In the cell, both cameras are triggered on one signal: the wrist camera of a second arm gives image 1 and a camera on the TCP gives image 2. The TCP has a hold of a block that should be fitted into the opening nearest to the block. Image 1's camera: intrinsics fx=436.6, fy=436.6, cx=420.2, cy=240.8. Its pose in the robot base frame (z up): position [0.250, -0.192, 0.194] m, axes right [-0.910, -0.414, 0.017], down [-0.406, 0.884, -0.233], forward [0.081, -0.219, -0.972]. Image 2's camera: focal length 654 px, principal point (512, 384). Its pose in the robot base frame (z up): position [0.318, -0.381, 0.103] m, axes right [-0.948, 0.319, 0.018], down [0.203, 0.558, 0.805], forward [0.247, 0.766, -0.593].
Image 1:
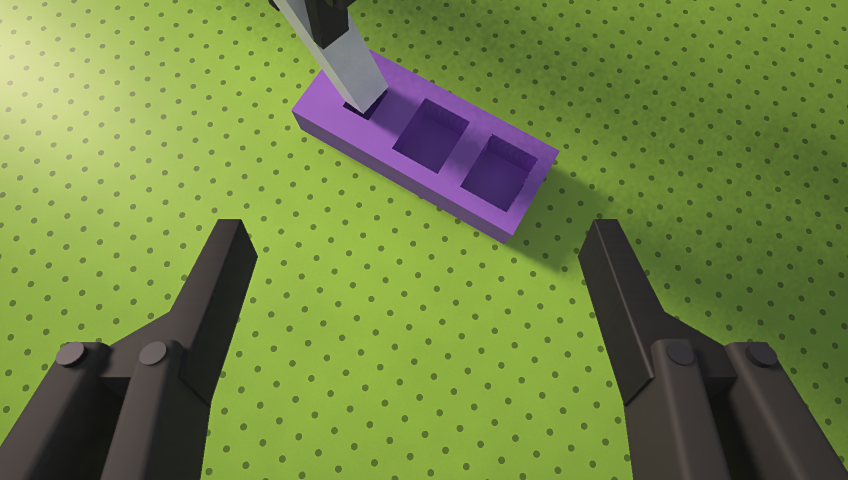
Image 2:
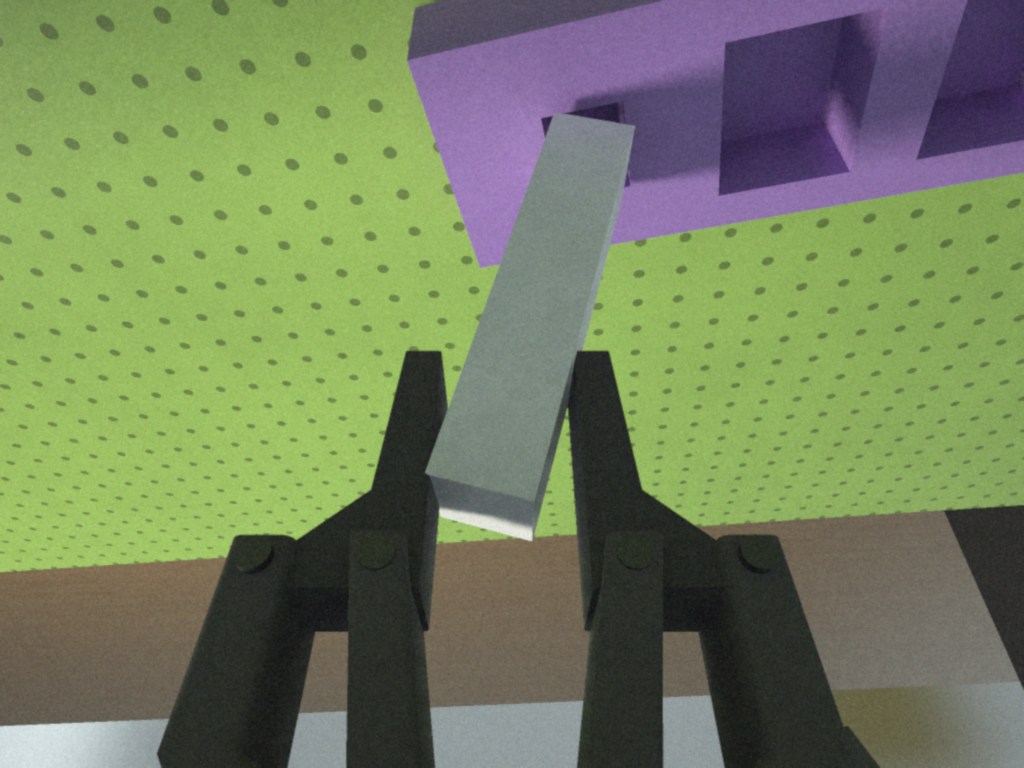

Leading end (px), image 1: (366, 93)
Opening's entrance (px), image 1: (365, 98)
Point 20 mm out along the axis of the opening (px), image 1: (361, 76)
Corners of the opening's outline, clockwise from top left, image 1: (362, 77), (388, 91), (368, 120), (342, 106)
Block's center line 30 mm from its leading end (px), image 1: (341, 53)
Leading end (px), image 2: (589, 159)
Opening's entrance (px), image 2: (588, 153)
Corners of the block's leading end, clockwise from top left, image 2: (554, 111), (635, 125), (621, 201), (551, 187)
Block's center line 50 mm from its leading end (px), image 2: (527, 363)
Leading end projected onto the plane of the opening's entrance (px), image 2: (588, 148)
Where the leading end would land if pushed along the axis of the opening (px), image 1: (367, 97)
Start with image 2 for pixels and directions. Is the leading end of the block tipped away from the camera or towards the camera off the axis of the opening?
Towards
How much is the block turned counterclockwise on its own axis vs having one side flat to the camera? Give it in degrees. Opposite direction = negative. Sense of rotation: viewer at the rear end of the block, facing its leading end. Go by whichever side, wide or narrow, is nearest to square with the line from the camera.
8
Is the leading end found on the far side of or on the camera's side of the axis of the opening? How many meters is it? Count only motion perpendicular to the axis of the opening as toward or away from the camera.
Camera's side, 0.001 m
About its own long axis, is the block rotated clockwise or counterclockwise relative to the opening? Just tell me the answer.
Clockwise
